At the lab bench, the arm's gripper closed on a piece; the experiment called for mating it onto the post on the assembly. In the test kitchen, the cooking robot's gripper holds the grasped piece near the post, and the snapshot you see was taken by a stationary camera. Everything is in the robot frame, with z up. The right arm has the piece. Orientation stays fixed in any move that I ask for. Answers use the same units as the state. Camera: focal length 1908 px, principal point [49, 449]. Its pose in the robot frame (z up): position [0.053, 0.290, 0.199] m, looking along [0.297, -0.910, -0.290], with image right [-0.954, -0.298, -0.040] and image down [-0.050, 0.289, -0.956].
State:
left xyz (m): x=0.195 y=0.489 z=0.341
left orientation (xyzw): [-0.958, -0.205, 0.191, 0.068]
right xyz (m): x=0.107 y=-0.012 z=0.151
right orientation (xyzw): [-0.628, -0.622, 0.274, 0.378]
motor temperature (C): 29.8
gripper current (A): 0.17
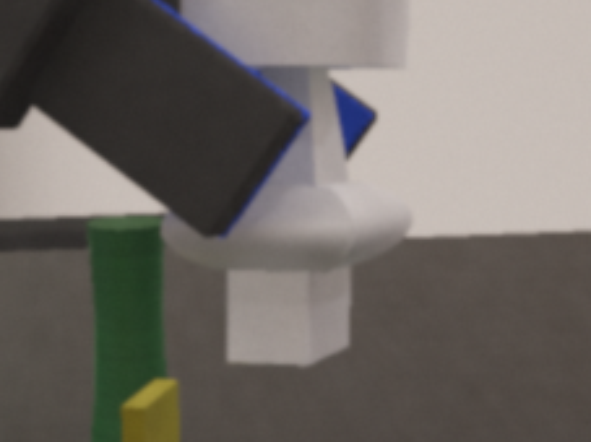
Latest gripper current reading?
0.17 A
